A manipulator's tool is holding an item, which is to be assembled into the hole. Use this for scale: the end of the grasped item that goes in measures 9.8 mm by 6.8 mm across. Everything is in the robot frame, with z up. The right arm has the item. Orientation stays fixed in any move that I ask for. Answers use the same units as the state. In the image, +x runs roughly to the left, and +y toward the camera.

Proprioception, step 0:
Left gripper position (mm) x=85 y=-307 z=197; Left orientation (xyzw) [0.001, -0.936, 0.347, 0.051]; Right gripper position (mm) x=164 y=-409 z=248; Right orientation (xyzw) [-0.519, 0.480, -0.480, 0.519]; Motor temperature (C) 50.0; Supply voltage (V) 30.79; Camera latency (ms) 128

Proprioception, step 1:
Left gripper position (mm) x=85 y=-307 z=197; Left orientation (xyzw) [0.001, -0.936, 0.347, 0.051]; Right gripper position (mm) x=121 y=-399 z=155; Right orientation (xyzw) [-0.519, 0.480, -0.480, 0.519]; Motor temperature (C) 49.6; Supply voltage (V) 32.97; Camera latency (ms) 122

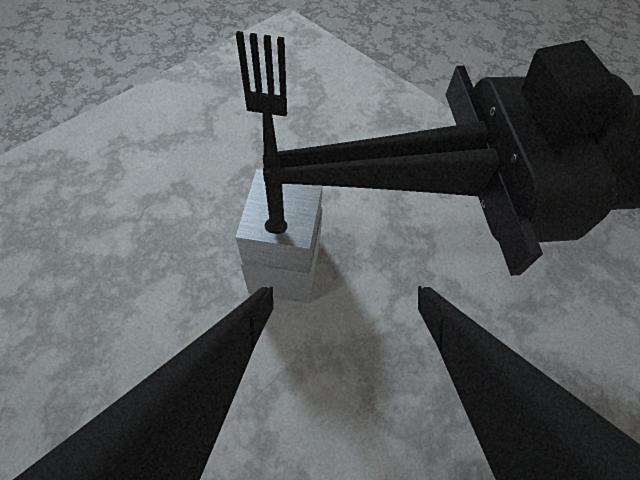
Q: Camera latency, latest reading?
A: 122 ms
